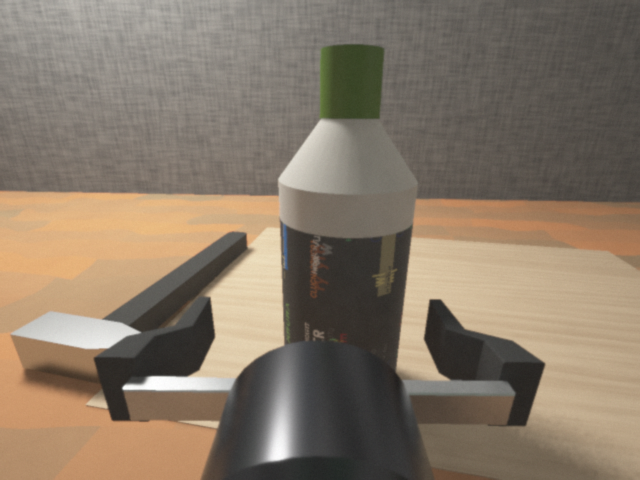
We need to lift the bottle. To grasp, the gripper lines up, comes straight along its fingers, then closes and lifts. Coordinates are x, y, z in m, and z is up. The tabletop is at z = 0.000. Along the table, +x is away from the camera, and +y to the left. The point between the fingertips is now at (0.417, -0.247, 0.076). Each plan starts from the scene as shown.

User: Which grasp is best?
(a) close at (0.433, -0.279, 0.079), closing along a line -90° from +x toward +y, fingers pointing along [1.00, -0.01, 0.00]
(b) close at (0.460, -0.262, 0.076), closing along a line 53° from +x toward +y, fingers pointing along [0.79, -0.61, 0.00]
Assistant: (b)
